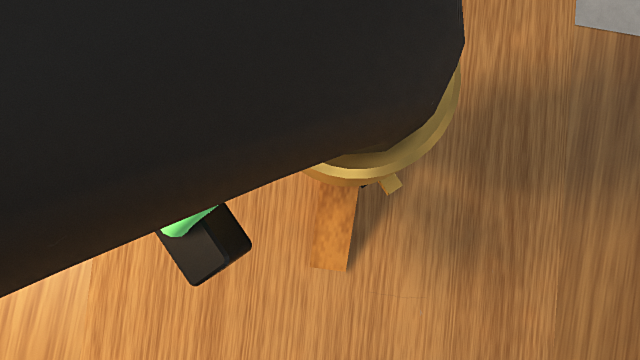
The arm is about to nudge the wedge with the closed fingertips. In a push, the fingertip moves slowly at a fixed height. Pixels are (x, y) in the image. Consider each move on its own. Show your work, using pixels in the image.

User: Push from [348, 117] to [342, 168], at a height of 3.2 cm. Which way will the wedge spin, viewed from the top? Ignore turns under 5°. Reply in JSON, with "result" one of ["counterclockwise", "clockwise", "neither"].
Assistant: Center of mass: [337, 197]
The line of the push goes through the center of mass.
That leaves almost no lever to turn it.
Answer: {"result": "neither"}

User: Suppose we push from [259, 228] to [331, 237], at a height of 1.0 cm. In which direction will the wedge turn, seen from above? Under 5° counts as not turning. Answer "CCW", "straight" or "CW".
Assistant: Center of mass: [337, 197]
Looking along the push, its line passes 2.8 cm right of the center of mass.
Pushing on the right turns it counterclockwise.
Answer: CCW

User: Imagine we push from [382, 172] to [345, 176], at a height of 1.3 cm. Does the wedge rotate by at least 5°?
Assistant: Center of mass: [337, 197]
Looking along the push, its line passes 1.4 cm right of the center of mass.
Pushing on the right turns it counterclockwise.
Answer: Yes.
